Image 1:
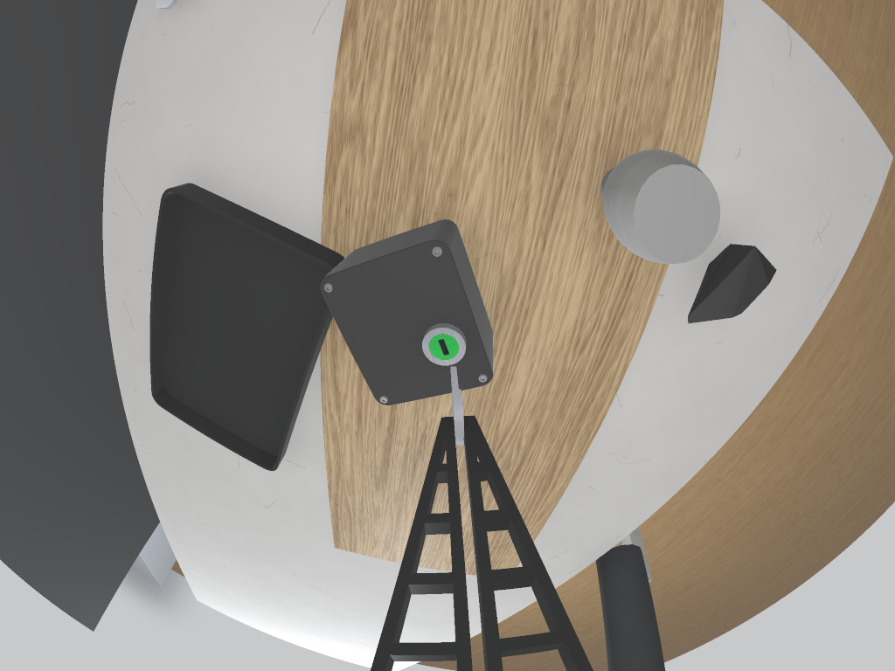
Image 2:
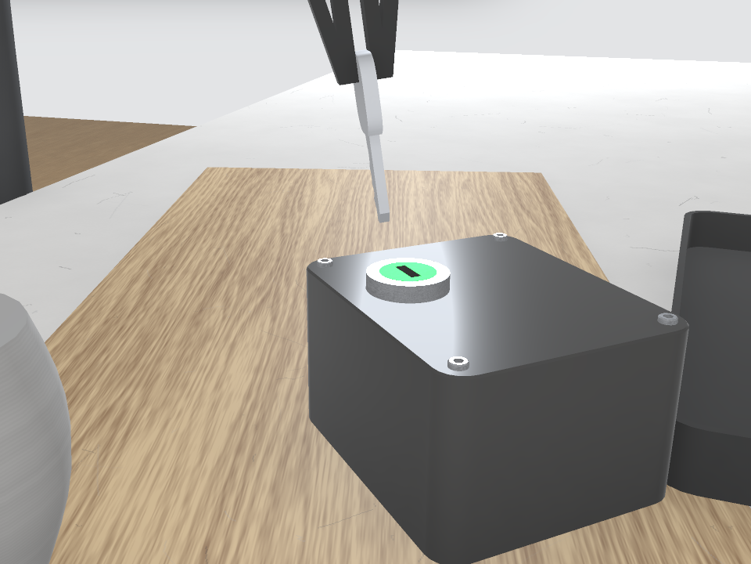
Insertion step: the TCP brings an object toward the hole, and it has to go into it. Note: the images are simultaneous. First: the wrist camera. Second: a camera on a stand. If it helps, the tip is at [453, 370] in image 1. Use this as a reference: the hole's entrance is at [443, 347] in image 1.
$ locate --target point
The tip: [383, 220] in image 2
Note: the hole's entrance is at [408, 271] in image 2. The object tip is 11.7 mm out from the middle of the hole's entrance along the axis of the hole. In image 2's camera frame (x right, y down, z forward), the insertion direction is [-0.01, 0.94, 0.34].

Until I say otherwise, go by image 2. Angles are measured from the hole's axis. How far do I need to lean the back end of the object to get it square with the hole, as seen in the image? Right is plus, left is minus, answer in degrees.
8°
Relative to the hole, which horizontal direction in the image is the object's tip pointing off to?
Right
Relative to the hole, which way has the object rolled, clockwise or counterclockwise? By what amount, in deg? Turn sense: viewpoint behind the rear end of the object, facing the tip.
18 degrees clockwise
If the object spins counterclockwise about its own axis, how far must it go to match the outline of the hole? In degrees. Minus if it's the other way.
+18
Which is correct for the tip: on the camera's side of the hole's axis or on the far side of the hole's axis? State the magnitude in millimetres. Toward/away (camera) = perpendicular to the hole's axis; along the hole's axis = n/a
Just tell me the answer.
4.0 mm to the far side
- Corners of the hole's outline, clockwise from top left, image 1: [437, 340], [443, 338], [449, 354], [444, 355]
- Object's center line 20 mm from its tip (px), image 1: [455, 398]
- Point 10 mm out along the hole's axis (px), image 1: [441, 358]
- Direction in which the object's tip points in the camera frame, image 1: [-0.02, -0.50, 0.86]
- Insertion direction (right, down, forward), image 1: [0.12, -0.47, 0.87]
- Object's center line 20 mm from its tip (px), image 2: [372, 141]
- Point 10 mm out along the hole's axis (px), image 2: [409, 232]
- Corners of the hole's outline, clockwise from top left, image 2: [394, 266], [404, 265], [421, 276], [411, 277]
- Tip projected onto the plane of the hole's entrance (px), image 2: [383, 265]
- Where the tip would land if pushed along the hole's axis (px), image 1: [455, 356]
